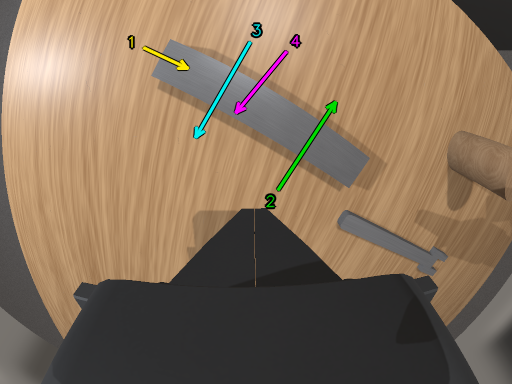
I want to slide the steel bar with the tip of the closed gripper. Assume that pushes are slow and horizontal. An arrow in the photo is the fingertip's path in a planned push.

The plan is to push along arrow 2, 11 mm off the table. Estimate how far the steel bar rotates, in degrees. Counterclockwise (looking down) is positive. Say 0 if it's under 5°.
33
